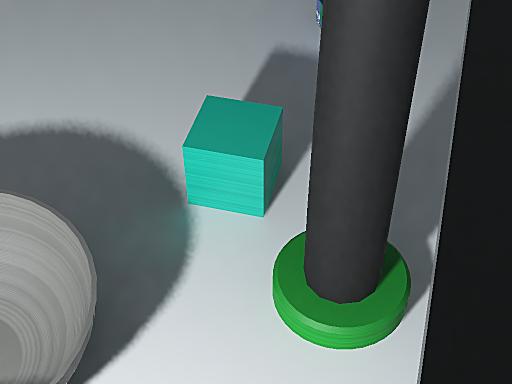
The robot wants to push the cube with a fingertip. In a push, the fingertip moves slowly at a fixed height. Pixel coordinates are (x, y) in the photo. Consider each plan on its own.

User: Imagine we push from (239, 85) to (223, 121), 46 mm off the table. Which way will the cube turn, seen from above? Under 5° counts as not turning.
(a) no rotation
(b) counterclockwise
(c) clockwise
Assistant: b

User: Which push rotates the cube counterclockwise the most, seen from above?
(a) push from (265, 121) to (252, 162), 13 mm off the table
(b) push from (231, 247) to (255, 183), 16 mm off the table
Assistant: (b)

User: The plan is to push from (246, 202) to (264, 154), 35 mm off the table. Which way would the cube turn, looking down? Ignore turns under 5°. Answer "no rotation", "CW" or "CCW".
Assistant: CCW
